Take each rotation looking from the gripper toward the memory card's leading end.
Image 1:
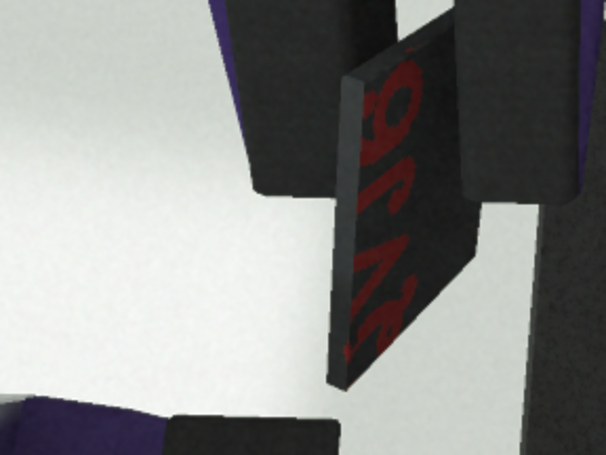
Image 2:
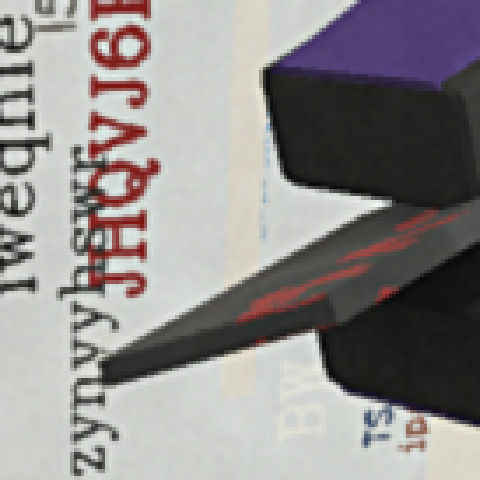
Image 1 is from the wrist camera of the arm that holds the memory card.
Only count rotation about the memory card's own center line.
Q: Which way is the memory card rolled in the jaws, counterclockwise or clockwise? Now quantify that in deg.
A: Clockwise, 22°
